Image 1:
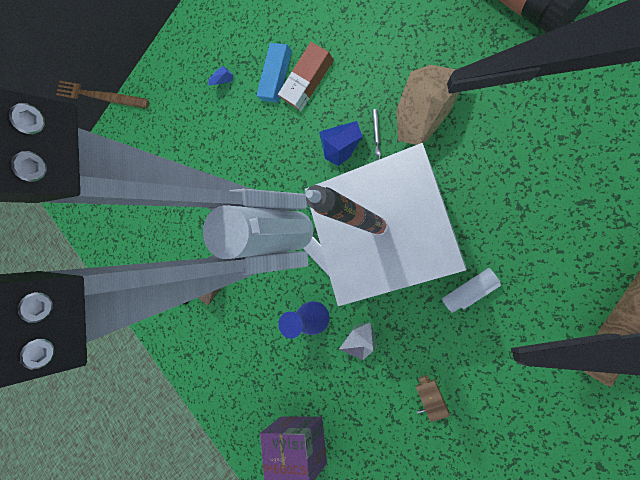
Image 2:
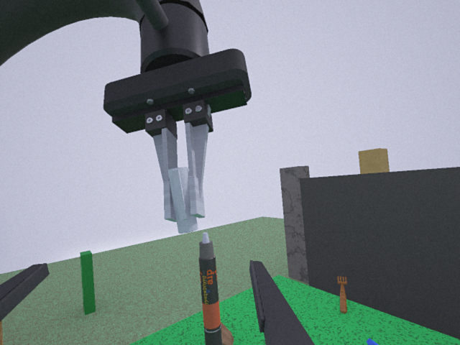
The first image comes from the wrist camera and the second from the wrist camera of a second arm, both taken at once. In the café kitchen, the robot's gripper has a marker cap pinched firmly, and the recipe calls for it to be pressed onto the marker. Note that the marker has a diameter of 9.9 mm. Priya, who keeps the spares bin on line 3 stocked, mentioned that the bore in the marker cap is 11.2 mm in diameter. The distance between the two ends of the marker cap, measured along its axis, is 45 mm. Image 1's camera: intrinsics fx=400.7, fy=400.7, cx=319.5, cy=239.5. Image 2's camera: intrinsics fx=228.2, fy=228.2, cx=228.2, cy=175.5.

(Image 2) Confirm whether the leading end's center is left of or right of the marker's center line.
Left
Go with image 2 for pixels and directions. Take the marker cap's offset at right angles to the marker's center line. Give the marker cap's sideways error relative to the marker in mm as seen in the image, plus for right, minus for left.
-11.2 mm
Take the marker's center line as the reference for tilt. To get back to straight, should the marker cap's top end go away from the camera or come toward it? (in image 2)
Toward
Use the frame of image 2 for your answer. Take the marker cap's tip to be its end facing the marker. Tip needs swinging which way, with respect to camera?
Away from the camera.
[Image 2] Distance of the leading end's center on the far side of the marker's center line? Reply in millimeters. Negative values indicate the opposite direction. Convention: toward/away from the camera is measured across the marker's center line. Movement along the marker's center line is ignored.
8.8
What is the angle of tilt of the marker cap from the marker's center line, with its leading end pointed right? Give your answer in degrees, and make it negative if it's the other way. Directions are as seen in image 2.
5
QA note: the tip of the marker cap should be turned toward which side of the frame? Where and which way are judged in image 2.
Left
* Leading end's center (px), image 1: (295, 230)
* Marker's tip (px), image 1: (309, 193)
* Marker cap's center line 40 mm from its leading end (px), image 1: (234, 232)
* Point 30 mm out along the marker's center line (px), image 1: (270, 176)
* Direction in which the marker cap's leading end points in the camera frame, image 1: [0.36, -0.03, 0.93]
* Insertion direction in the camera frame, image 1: [0.35, 0.07, 0.93]
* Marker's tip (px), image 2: (205, 232)
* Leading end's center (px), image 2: (188, 230)
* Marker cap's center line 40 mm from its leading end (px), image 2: (179, 175)
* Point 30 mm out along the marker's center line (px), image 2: (201, 188)
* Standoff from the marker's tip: 0.8 mm
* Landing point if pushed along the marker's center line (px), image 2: (188, 232)
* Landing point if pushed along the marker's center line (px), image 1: (296, 230)
